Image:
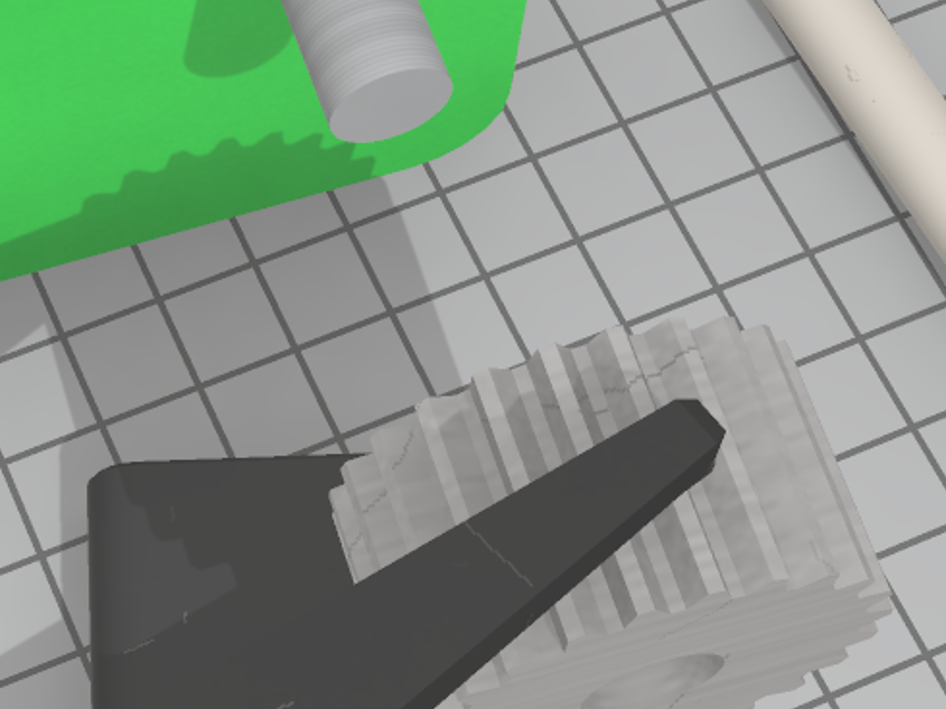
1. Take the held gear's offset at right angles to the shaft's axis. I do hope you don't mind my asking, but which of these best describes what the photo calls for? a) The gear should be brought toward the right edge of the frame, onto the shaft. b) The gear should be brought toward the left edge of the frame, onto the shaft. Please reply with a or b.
b

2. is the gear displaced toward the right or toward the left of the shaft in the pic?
toward the right

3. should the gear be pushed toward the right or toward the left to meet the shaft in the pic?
toward the left

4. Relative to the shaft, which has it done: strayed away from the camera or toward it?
toward

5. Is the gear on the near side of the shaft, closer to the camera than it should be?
Yes

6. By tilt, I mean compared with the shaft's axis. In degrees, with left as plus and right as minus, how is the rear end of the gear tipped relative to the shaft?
+2°

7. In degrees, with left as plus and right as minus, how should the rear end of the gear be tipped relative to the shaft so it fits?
-2°

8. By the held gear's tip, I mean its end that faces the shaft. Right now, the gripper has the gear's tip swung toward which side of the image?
Right
